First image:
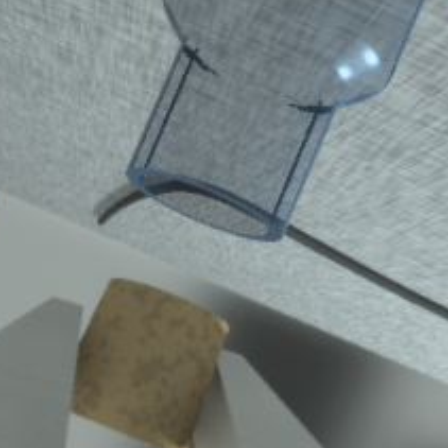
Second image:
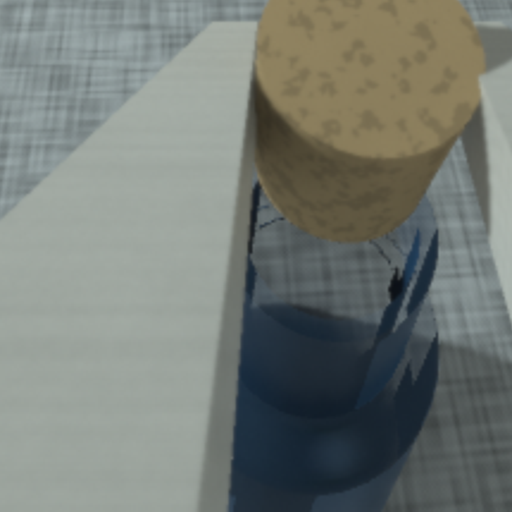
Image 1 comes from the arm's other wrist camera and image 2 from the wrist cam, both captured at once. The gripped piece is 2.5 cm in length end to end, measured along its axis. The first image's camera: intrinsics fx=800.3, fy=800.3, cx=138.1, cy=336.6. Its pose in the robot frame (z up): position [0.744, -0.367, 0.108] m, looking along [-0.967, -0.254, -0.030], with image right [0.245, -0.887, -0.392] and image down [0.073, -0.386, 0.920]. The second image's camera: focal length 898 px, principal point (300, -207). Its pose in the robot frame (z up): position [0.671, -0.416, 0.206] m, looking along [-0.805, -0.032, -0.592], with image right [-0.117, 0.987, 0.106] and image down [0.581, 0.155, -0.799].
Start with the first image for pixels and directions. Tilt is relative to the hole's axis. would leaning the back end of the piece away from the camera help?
yes
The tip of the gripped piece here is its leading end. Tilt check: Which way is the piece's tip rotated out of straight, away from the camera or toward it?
The tip is rotated 5° away from the camera.
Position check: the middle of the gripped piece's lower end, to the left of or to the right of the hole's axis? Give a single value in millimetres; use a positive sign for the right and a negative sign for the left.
1.3
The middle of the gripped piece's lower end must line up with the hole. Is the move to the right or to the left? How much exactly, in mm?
Left, 1.3 mm
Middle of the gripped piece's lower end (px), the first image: (168, 305)
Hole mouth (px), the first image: (203, 206)
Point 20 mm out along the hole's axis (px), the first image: (161, 304)
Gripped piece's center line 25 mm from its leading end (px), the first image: (117, 429)
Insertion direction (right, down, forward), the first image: [0.39, -0.92, 0.03]
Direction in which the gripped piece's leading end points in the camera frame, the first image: [0.38, -0.92, 0.12]
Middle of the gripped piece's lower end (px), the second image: (341, 150)
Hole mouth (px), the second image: (332, 225)
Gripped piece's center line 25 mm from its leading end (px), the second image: (371, 48)
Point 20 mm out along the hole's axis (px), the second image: (351, 149)
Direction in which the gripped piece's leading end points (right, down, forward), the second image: [-0.11, 0.74, 0.66]
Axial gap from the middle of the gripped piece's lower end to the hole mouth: 19.6 mm
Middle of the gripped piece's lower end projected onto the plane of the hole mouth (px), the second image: (324, 225)
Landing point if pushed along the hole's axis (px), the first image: (209, 209)
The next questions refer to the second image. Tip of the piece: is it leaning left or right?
Left.
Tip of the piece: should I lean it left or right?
Right.
